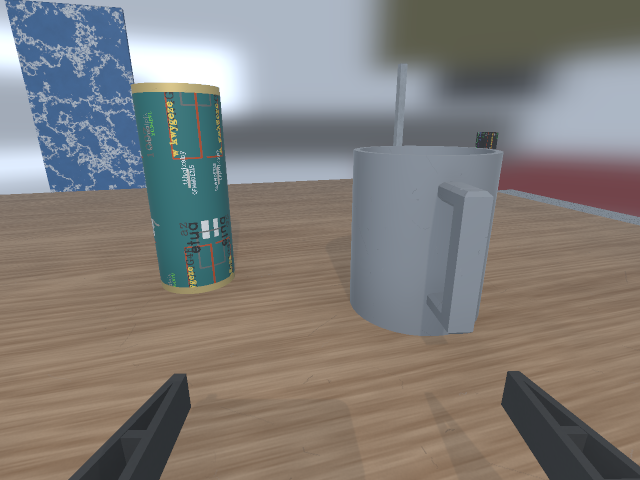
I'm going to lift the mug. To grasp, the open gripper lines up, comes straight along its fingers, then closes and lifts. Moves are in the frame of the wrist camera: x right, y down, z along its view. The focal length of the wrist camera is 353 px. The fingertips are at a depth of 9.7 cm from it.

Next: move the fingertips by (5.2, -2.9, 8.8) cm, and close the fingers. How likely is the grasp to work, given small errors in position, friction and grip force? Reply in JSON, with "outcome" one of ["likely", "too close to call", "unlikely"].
{"outcome": "likely"}

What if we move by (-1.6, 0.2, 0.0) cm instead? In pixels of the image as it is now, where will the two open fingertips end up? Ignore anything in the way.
(131, 397) and (447, 395)

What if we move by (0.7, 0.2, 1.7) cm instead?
(230, 373) and (499, 371)

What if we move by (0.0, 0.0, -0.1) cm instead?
(187, 391) and (505, 389)

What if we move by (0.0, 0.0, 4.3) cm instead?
(229, 344) and (447, 342)

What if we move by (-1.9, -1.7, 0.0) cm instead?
(121, 330) and (437, 328)

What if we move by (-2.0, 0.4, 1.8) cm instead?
(149, 379) and (415, 377)

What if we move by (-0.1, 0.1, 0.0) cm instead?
(184, 395) and (500, 393)
